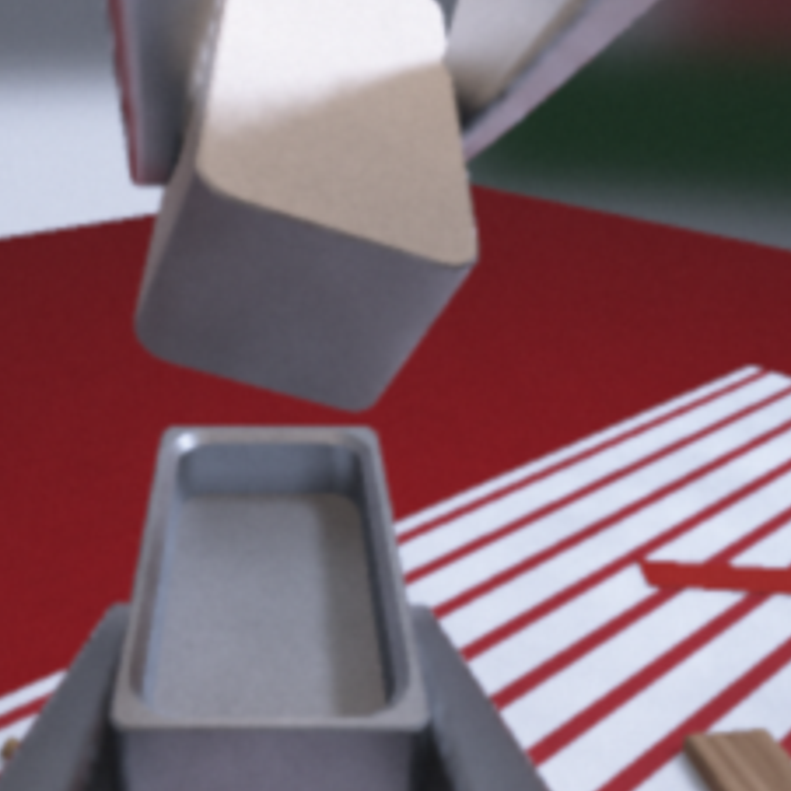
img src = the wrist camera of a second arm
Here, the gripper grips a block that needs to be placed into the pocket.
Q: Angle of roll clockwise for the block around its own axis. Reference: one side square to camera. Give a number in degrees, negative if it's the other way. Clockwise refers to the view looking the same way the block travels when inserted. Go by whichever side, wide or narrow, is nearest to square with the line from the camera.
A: -14
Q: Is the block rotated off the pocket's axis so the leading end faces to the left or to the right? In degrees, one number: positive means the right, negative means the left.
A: -20
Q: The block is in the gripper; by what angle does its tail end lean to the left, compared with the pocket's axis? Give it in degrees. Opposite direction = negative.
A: -20
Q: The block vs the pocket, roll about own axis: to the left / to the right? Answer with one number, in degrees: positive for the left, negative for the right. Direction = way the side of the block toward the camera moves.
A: -1
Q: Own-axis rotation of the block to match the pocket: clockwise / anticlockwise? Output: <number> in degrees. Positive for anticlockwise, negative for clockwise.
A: -1
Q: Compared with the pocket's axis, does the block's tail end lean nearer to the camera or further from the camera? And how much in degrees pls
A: 22° nearer
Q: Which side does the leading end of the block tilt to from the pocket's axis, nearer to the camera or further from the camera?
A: Further
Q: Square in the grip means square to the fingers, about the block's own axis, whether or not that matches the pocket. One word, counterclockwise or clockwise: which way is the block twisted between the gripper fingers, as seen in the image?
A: clockwise
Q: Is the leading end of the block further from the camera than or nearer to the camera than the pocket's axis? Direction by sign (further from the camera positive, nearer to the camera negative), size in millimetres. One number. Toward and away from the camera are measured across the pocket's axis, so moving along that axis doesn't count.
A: 4.4
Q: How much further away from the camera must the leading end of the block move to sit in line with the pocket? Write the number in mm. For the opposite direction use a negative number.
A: -4.4
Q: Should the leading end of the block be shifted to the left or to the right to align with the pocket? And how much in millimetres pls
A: 0.1 mm left
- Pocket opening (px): (269, 544)
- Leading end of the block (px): (270, 221)
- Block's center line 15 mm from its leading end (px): (320, 117)
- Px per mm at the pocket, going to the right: 8.1
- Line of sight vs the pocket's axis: 51°
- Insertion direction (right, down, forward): [0.00, 0.92, 0.38]
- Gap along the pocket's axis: 41.0 mm
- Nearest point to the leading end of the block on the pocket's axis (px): (269, 235)
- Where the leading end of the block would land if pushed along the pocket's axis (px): (270, 521)
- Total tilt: 29°
